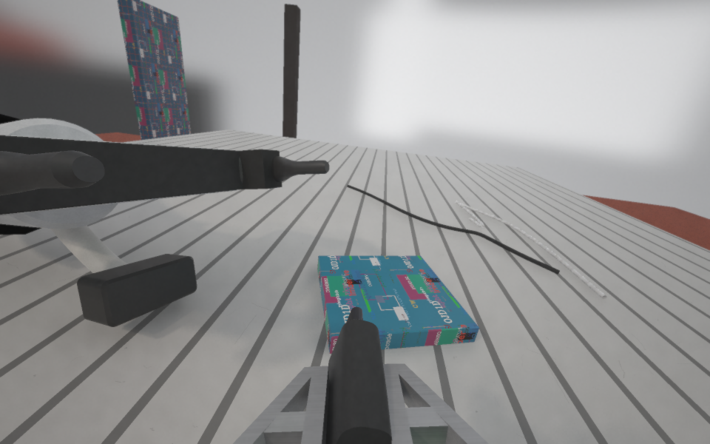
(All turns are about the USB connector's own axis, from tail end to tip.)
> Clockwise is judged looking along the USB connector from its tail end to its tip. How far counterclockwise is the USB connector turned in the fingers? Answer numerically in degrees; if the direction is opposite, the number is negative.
-19

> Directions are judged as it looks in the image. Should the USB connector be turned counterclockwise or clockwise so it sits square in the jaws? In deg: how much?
counterclockwise, 19°
